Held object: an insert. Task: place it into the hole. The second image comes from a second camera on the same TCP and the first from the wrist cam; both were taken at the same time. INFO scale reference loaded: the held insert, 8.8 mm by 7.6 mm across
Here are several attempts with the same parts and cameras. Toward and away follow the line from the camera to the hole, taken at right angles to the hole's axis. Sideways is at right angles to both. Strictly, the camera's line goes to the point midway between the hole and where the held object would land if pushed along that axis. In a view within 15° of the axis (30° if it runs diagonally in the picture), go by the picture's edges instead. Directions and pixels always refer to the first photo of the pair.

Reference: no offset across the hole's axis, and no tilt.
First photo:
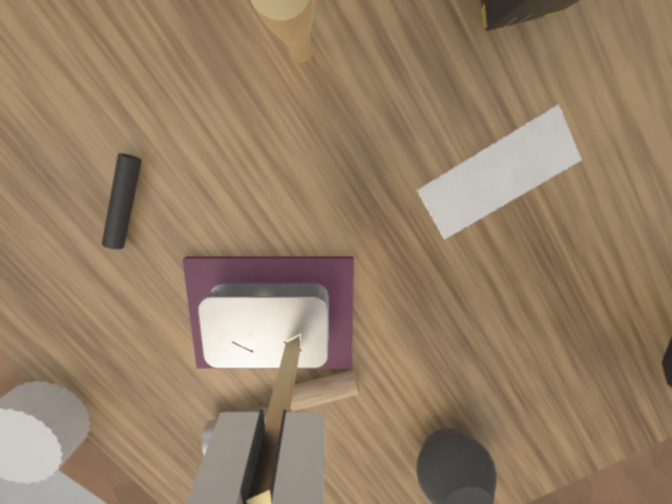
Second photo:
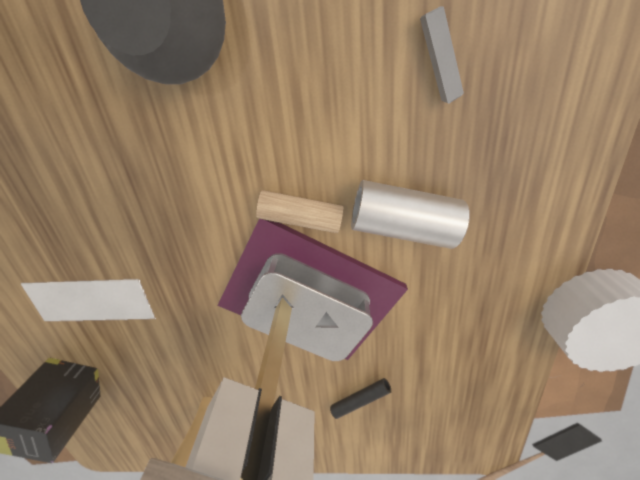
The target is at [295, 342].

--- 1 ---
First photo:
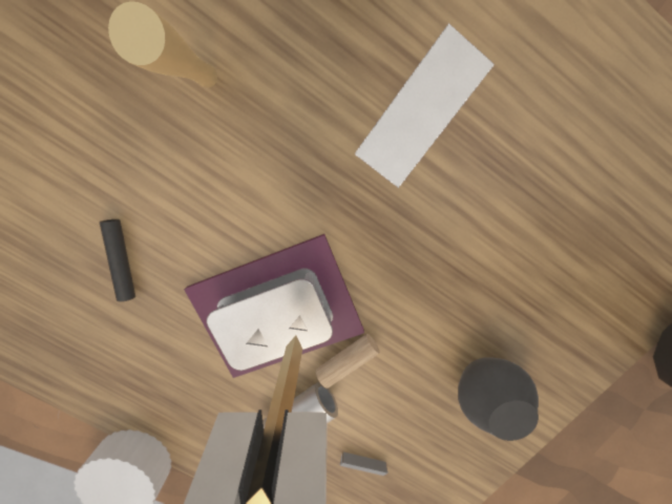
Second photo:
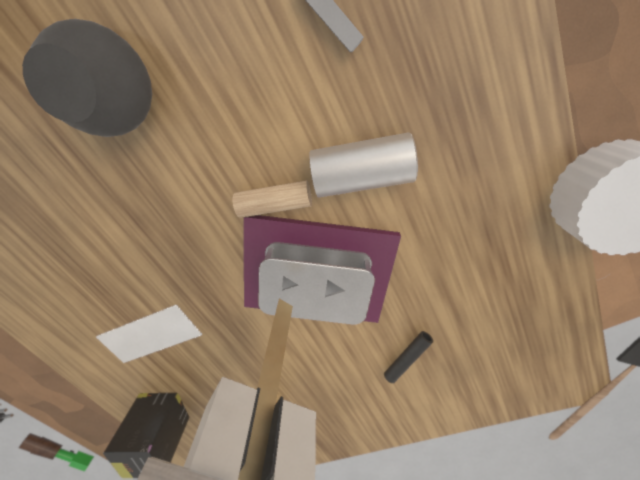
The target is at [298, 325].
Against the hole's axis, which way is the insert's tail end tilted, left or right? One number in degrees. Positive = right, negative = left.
0

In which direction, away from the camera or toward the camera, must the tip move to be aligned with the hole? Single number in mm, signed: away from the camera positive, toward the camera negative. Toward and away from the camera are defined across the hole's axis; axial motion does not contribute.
-0.1
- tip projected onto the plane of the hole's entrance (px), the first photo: [298, 325]

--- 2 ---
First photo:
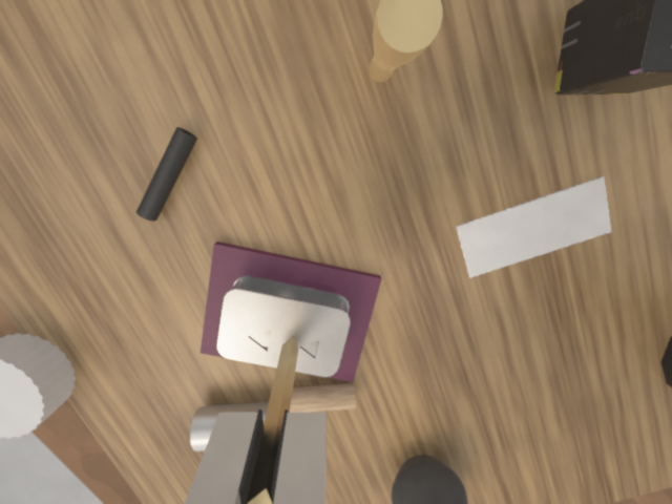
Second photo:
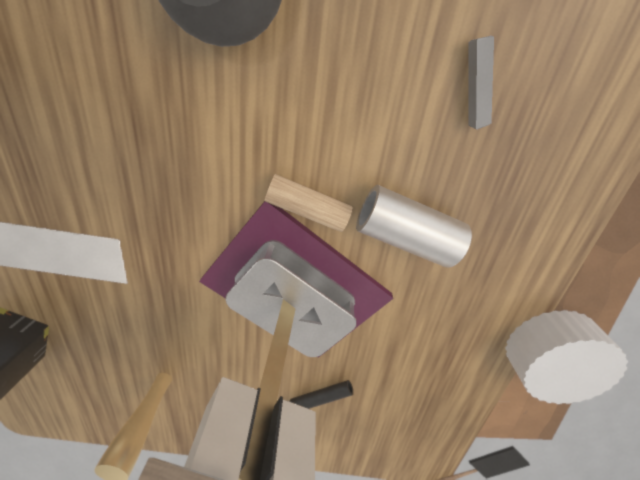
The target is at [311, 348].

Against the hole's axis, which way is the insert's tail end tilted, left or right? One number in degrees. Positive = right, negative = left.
1

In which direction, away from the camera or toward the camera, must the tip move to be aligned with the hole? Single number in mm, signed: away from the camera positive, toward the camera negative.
2.6
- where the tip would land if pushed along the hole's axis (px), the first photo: [291, 341]

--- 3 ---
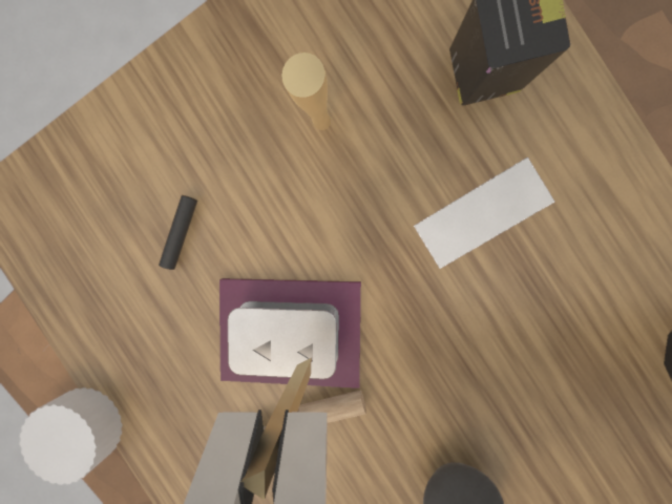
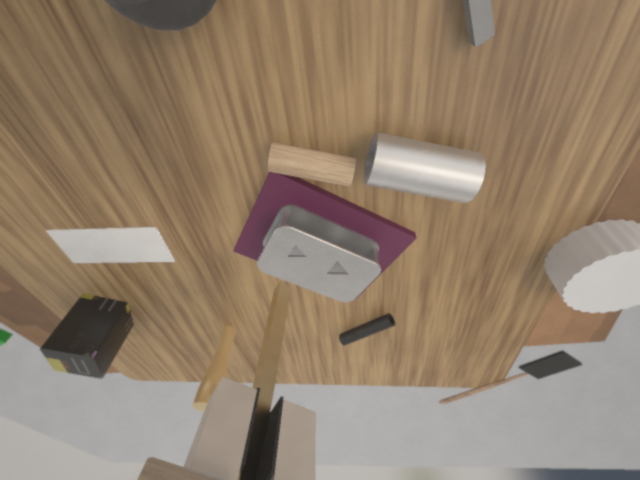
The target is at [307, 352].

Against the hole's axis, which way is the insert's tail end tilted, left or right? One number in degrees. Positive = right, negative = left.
0

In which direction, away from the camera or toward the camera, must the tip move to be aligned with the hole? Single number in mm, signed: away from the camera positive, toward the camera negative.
3.6
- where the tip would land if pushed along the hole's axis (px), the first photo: [313, 349]
